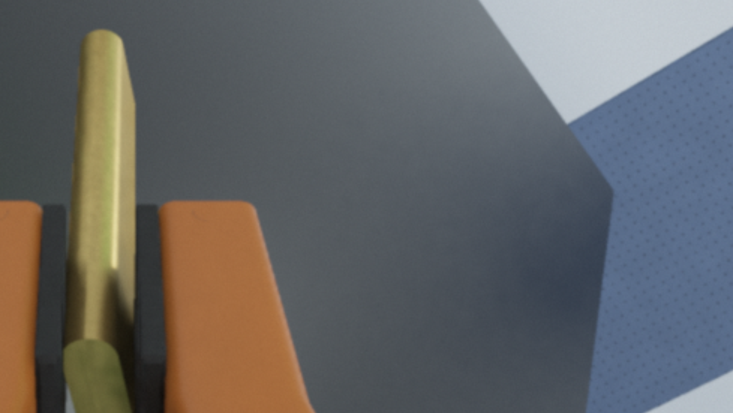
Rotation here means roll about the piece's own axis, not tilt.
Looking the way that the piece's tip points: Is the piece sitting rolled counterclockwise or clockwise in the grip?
counterclockwise

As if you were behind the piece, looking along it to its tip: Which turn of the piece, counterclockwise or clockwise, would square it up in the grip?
clockwise

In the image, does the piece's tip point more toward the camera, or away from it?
away

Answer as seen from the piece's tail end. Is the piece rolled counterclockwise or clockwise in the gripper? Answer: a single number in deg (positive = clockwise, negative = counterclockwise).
-10
